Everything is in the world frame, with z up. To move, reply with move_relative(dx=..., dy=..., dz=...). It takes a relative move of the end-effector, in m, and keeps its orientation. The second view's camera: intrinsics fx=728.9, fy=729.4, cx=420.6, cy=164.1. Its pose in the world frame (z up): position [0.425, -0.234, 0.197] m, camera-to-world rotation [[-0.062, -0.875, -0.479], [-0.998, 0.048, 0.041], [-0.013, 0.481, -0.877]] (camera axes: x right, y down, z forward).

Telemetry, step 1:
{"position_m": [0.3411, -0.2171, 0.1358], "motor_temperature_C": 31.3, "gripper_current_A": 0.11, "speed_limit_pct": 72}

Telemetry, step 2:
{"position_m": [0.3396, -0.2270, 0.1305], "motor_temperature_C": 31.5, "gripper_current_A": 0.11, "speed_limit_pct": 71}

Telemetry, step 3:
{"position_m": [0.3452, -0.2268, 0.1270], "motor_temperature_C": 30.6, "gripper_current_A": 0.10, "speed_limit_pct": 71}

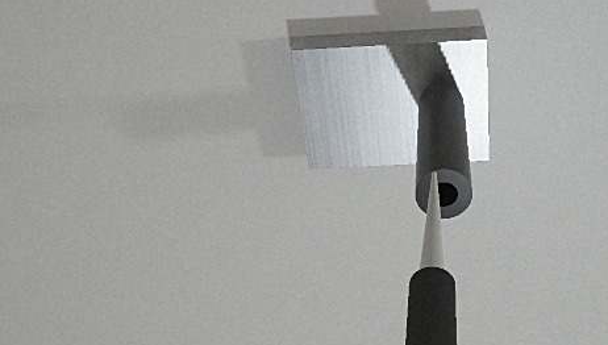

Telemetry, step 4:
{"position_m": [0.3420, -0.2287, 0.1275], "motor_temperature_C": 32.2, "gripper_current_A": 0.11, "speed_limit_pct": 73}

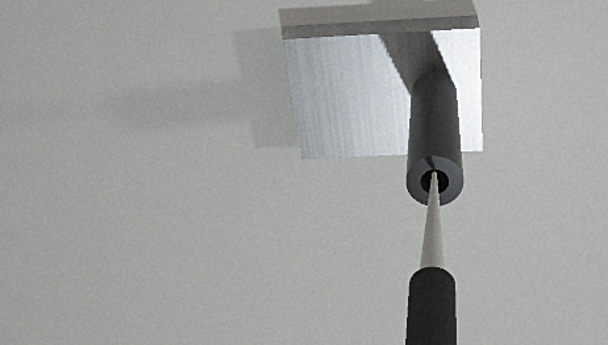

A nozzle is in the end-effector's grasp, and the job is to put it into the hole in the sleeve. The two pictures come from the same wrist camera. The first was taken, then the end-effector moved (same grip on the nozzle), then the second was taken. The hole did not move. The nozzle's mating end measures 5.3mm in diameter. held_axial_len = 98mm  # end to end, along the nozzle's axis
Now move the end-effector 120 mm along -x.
move_relative(dx=-0.1200, dy=0.0000, dz=0.0000)
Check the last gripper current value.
0.11 A
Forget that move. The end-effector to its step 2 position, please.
move_relative(dx=-0.0024, dy=0.0017, dz=0.0030)
